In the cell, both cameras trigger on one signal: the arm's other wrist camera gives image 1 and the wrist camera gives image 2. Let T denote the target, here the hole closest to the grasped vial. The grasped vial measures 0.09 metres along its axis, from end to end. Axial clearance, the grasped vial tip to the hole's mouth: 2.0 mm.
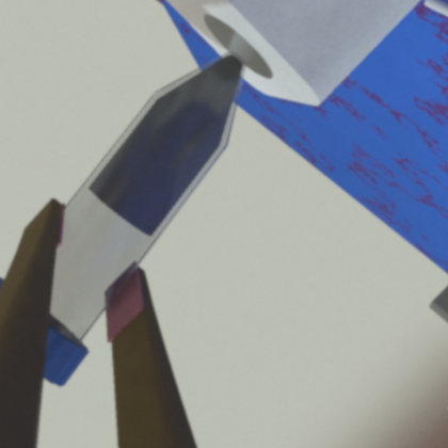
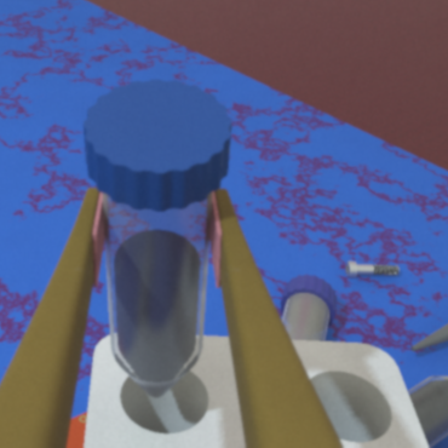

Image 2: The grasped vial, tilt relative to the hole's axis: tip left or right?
Right

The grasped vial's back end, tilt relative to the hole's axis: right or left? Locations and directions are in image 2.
Left

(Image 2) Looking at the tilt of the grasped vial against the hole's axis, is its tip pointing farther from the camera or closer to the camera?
Farther

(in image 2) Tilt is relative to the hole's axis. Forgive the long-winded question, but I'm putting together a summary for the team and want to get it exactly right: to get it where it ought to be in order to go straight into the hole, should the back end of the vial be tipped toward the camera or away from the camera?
Away

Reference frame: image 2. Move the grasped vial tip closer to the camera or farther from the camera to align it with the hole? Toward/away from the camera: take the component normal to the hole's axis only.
Closer

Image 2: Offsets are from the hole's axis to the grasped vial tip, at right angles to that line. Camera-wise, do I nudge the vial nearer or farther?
nearer

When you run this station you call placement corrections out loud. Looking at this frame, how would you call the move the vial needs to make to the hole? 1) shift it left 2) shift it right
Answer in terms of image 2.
2

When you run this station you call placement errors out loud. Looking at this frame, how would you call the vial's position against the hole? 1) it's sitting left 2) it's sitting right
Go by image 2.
1
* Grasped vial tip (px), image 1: [236, 58]
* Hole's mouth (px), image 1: [237, 46]
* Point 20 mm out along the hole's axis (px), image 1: [183, 103]
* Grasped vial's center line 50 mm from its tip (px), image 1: [119, 211]
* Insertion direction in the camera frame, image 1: [0.69, -0.72, -0.04]
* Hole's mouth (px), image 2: [164, 396]
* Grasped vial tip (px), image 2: [156, 387]
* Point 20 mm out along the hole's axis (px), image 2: [169, 338]
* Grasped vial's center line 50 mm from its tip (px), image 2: [157, 261]
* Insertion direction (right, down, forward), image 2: [-0.06, 0.91, 0.41]
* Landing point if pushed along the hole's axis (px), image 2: [156, 393]
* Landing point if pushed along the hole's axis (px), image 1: [242, 52]
